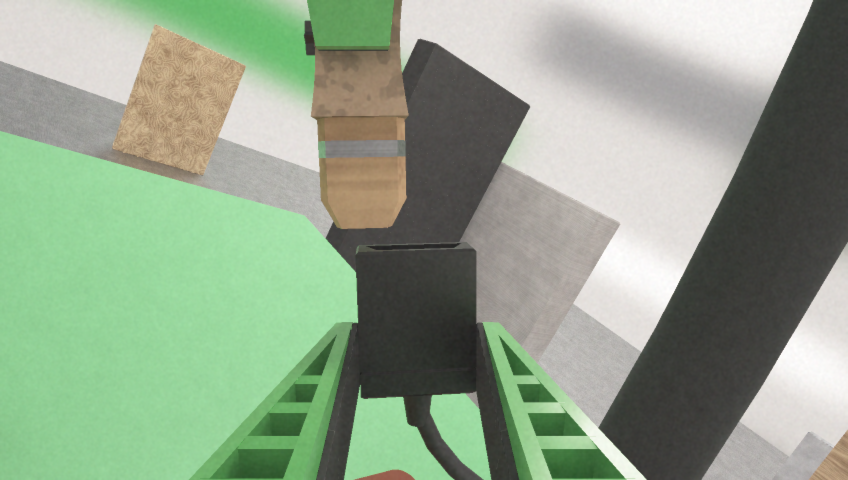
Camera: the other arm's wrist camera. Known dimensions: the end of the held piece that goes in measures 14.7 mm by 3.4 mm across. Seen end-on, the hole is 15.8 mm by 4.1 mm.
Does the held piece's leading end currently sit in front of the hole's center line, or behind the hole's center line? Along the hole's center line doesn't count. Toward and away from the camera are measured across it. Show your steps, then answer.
Tip at (364, 227), hole at (414, 246)
Gap along the axis ≈ 2.4 mm
Pushed straight in, it lands at (365, 240)
Its miss has a component of 7.1 px away from the viewer
Scale that way ≈ 1.02 px/mm
Offset = 7.1 / 1.02 = 7.0 mm
Answer: Behind
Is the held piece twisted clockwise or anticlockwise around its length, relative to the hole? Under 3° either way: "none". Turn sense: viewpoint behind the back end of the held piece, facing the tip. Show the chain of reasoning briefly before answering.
Across its tip, its midline runs from (337, 228) to (391, 226)
Matched to the hole, that would run from (337, 228) to (391, 226)
So it's rolled about 0°
Answer: none
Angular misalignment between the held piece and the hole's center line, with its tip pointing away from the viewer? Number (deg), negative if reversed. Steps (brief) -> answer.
If it were straight, the held piece would be seen about 82° from end-on
It's seen about 82° from end-on
Its back end leans 82 - 82 = 0°
Answer: 0
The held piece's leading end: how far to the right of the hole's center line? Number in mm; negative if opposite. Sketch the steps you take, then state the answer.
Tip at (364, 227), hole at (414, 246)
Gap along the axis ≈ 2.4 mm
Pushed straight in, it lands at (365, 240)
Its miss has a component of 49.5 px to the left
Scale that way ≈ 6.04 px/mm
Offset = 49.5 / 6.04 = 8.2 mm
Answer: -8.2
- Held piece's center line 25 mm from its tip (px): (359, 75)
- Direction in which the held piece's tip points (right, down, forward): [0.02, 0.99, 0.16]
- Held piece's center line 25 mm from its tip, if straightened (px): (359, 75)
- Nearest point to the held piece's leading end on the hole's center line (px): (414, 232)
